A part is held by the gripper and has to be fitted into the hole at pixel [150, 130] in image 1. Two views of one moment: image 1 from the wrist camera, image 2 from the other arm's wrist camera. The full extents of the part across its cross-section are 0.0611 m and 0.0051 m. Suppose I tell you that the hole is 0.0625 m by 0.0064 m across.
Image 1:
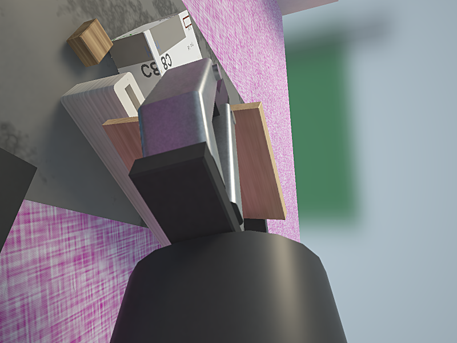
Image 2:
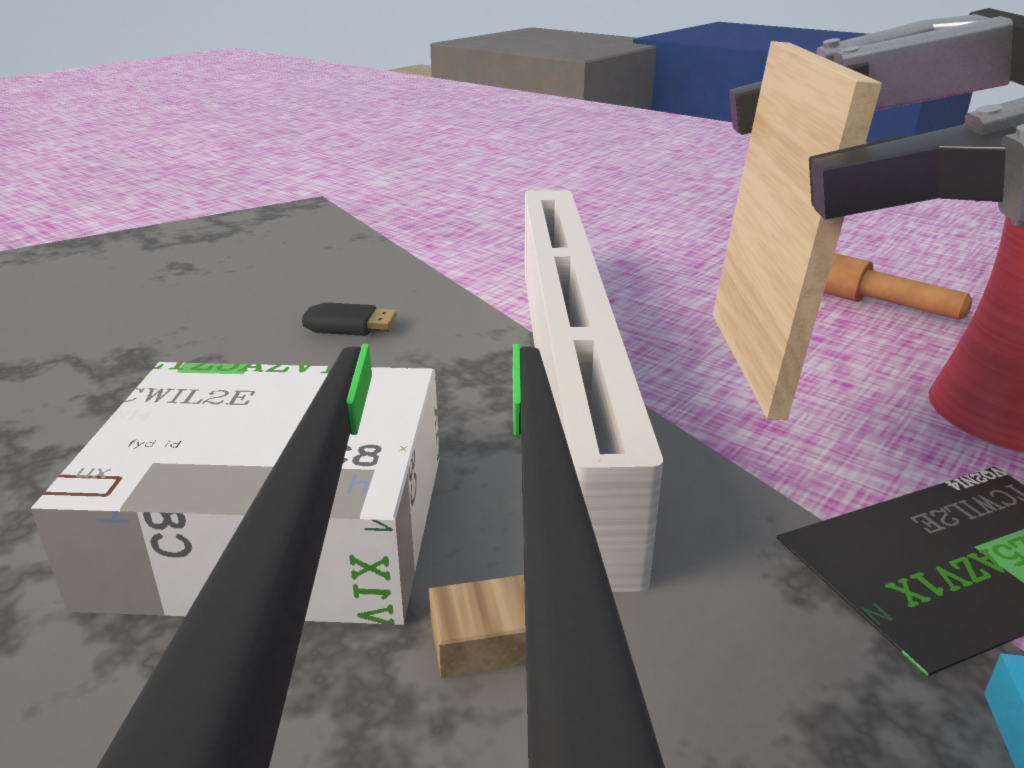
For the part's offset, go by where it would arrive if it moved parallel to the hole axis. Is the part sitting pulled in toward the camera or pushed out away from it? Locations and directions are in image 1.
Pulled in toward the camera, 33.7 mm.
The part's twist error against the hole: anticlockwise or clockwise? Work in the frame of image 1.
The twist error is clockwise.
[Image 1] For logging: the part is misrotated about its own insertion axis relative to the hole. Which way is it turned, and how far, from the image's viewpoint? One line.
clockwise 2 degrees
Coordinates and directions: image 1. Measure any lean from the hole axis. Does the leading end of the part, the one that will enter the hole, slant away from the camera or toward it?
away
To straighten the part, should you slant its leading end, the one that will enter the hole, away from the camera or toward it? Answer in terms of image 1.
toward
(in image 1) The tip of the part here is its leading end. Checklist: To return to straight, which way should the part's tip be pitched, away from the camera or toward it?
The tip should be pitched 4° toward the camera.
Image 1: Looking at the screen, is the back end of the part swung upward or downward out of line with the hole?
downward
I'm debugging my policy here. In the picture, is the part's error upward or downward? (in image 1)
Downward
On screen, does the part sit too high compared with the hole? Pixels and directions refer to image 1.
No
